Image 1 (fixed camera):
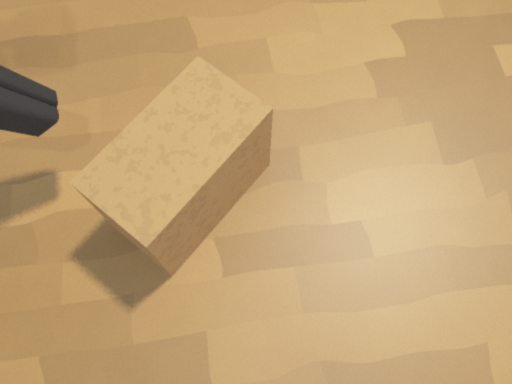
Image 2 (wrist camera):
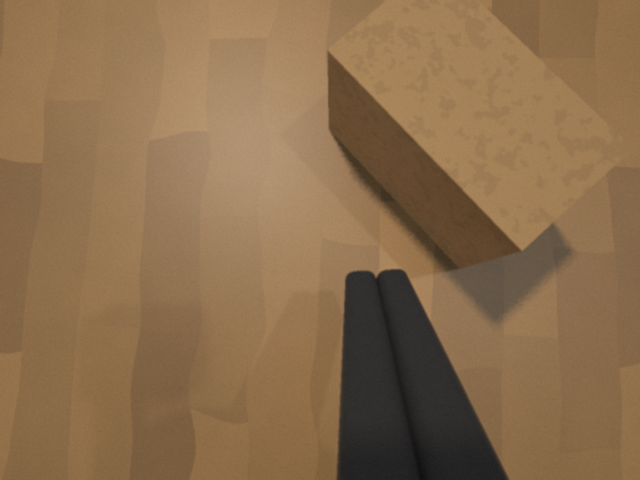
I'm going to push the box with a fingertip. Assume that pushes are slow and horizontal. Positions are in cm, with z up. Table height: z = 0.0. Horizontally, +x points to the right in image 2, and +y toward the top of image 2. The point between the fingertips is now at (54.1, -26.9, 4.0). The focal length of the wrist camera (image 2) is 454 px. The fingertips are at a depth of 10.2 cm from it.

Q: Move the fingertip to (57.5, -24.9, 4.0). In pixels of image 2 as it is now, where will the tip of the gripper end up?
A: (525, 205)

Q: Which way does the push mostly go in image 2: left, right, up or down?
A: right

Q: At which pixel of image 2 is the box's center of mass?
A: (449, 136)

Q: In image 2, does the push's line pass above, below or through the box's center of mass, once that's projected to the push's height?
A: Below it

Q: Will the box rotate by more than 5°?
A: Yes.
